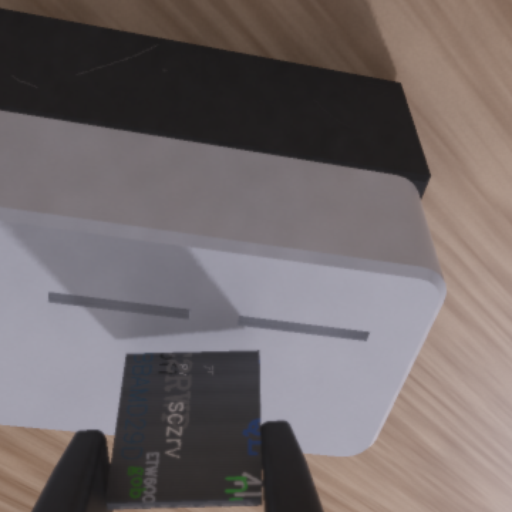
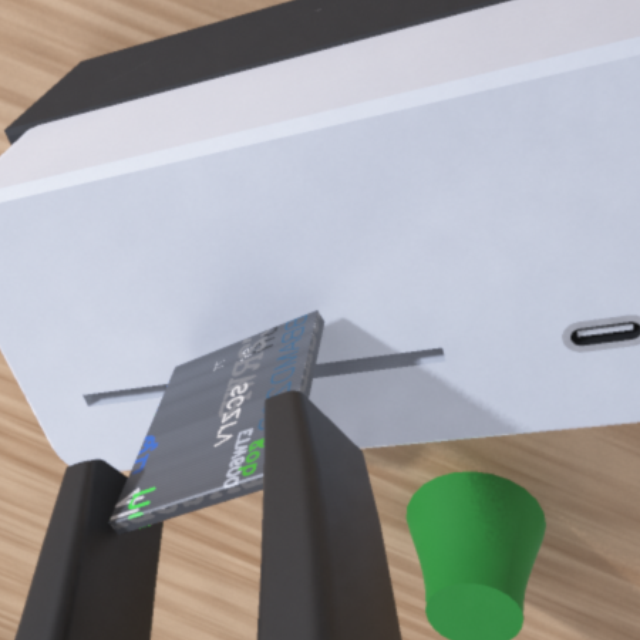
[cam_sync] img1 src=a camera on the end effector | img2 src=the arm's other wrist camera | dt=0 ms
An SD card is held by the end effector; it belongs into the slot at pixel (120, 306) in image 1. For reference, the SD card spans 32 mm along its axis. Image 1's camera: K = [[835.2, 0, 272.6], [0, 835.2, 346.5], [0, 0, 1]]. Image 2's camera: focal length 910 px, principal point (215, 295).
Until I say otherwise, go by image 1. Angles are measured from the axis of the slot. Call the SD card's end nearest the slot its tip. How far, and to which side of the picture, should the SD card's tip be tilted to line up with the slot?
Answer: 1.7° to the left
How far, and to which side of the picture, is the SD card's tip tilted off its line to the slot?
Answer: 1.7° to the right
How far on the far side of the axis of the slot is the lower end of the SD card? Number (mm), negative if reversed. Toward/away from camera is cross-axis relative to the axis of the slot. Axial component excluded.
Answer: 8.7
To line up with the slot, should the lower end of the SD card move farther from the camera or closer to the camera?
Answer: closer
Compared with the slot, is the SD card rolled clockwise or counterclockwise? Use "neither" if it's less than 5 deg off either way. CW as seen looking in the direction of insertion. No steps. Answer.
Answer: counterclockwise
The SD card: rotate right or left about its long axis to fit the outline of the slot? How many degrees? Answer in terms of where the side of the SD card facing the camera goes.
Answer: right, 13.2 deg
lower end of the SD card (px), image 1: (193, 355)
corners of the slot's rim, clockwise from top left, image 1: (48, 291), (191, 309), (189, 319), (47, 302)
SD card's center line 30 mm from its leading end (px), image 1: (184, 493)
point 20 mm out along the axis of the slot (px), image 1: (110, 392)
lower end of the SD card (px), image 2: (247, 344)
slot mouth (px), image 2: (358, 365)
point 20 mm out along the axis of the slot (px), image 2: (340, 460)
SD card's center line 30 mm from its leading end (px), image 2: (199, 491)
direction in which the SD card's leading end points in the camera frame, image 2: [0.21, -0.52, 0.83]
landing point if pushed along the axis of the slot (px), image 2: (250, 335)
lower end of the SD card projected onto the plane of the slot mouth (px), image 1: (193, 346)
